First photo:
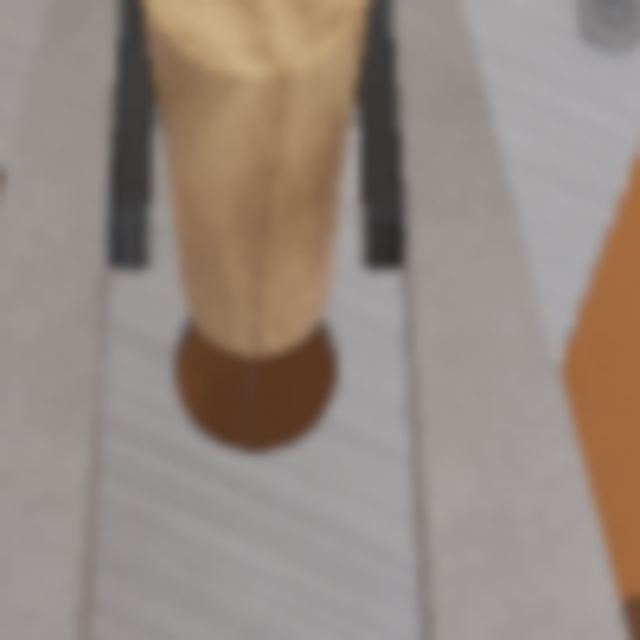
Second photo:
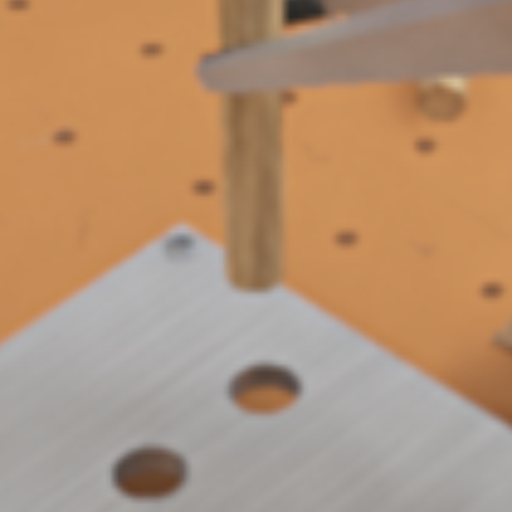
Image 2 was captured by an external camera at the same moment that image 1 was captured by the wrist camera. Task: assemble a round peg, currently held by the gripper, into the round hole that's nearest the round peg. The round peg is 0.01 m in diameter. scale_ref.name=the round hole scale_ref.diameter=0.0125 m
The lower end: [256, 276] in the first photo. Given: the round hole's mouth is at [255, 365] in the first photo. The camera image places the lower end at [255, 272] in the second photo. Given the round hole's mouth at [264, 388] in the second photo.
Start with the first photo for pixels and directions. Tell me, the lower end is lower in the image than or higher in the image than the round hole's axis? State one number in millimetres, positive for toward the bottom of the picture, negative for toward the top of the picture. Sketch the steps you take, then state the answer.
Lower end at [256, 276], round hole at [255, 365]
Gap along the axis ≈ 26.4 mm
Pushed straight in, it lands at [256, 348]
Its miss has a component of 17.3 px toward the top of the picture
Scale that way ≈ 13.88 px/mm
Offset = 17.3 / 13.88 = 1.2 mm
Final answer: -1.2
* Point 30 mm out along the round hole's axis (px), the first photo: [255, 284]
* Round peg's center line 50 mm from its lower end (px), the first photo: [255, 71]
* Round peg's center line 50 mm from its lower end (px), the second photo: [250, 38]
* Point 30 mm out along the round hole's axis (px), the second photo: [262, 258]
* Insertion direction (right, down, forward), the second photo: [-0.11, 0.79, 0.60]
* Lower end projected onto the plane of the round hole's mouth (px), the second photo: [257, 387]
